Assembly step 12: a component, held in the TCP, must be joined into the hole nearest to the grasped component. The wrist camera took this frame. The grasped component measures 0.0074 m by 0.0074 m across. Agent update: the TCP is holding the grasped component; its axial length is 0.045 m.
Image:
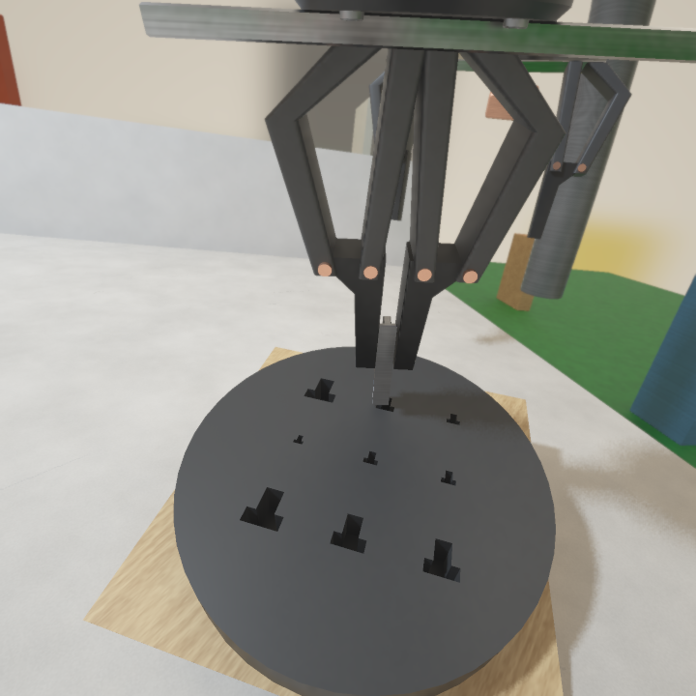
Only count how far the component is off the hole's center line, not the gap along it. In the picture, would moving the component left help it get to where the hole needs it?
No

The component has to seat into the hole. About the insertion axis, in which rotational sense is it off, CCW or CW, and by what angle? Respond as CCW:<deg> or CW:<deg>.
CCW:14

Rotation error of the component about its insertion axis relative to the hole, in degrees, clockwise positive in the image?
-14

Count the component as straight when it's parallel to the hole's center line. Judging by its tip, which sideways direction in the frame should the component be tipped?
Left

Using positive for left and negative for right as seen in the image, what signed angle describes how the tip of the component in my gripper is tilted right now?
-2°

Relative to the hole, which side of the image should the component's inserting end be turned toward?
Left
